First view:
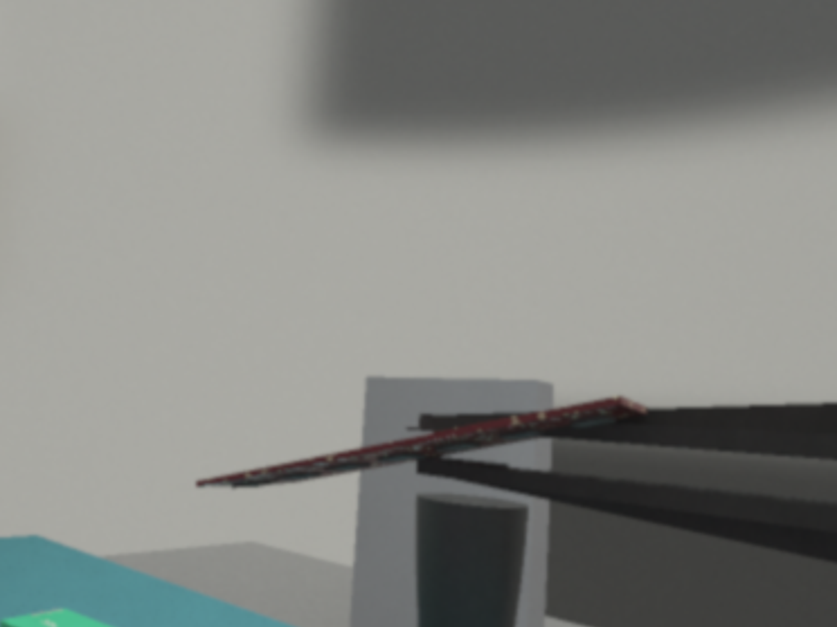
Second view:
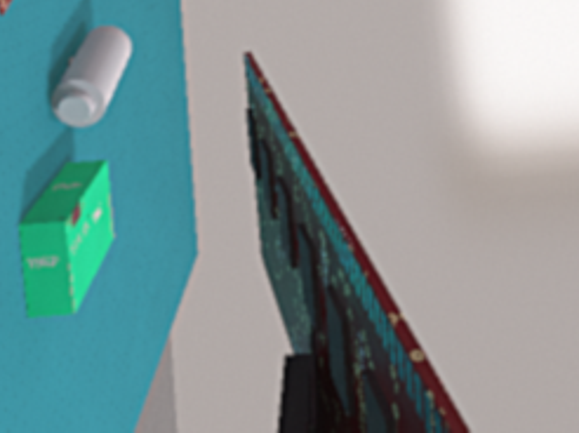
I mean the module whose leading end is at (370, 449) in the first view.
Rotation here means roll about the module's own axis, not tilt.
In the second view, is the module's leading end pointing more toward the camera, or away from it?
Toward
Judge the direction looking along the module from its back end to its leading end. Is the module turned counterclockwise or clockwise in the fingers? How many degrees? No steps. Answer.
Clockwise, 15.1°
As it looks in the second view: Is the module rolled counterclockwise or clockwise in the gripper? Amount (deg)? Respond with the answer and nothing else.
Counterclockwise, 15.1°
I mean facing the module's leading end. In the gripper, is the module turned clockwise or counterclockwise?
Counterclockwise
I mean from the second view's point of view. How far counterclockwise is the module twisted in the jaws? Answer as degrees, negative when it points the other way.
15.1
